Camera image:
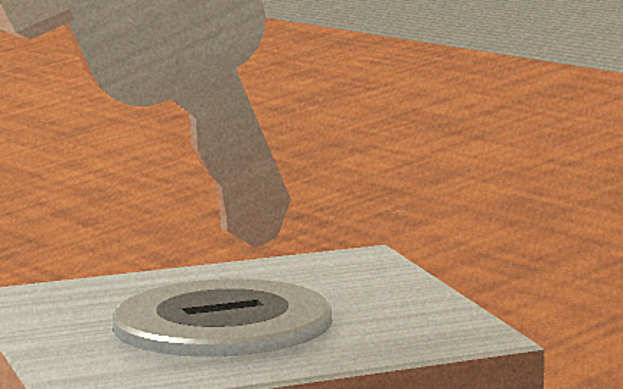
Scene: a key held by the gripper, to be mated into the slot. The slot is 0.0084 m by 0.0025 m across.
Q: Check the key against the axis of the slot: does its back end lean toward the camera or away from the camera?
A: toward
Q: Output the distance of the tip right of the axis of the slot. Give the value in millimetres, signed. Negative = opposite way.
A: 4.4
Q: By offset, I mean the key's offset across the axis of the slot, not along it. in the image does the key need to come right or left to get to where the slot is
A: left
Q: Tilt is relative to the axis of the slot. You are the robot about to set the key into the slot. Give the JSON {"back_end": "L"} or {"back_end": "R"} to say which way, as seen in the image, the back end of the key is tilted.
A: {"back_end": "L"}
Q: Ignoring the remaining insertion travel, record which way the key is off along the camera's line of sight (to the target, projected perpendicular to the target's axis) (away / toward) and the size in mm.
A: Toward, 9.8 mm
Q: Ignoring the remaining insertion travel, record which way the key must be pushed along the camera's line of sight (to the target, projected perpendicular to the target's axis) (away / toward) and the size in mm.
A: Away, 9.8 mm
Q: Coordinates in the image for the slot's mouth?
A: (222, 307)
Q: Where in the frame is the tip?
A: (263, 240)
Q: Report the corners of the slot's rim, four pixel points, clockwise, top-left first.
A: (181, 308), (257, 299), (264, 305), (187, 315)
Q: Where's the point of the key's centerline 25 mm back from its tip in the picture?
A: (167, 18)
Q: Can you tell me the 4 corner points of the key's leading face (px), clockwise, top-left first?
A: (249, 242), (270, 232), (277, 237), (255, 248)
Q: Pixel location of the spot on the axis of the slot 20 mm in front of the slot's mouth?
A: (216, 126)
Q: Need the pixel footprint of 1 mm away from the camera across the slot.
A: 2.7
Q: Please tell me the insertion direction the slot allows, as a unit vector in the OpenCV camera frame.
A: [-0.02, 0.97, 0.26]
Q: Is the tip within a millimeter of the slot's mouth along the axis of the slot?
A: no
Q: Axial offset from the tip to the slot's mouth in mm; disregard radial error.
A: 10.0 mm
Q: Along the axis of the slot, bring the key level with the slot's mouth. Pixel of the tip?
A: (265, 333)
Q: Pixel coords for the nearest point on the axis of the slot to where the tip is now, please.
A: (219, 218)
